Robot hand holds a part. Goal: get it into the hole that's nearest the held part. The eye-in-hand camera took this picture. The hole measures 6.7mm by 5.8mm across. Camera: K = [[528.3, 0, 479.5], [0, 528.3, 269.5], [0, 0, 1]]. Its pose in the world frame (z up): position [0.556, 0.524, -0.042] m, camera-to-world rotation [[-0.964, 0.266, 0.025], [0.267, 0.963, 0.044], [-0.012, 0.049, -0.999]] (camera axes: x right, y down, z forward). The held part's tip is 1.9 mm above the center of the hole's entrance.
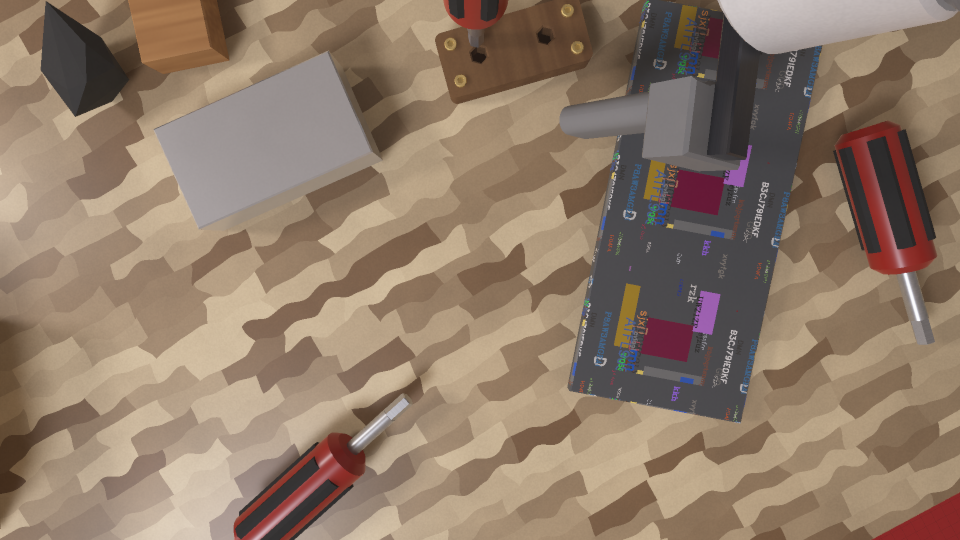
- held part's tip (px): (476, 40)
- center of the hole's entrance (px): (479, 54)
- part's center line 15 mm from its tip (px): (476, 22)
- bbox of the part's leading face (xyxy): [468, 32, 483, 47]
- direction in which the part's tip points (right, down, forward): [0.00, -0.02, 1.00]
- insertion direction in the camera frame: [0.01, -0.05, 1.00]
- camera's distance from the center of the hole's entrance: 22.0 cm
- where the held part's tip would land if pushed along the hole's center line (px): (476, 42)
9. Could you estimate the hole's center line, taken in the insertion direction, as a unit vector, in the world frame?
[0.00, 0.00, -1.00]
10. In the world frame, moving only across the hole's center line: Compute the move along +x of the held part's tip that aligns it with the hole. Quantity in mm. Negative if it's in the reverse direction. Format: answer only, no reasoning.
0
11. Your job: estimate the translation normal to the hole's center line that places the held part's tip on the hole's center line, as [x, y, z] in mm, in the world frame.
[0.1, 4.6, 0.0]
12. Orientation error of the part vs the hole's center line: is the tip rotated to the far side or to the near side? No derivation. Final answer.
near side
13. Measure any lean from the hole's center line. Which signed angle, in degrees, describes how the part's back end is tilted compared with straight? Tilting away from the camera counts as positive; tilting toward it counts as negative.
+2°
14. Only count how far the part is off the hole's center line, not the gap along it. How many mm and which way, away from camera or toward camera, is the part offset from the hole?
5 mm away from the camera.
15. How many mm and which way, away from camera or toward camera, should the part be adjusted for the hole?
5 mm toward the camera.
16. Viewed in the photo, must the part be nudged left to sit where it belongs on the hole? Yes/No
No
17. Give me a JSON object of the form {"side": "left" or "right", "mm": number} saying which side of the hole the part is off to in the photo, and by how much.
{"side": "left", "mm": 1}
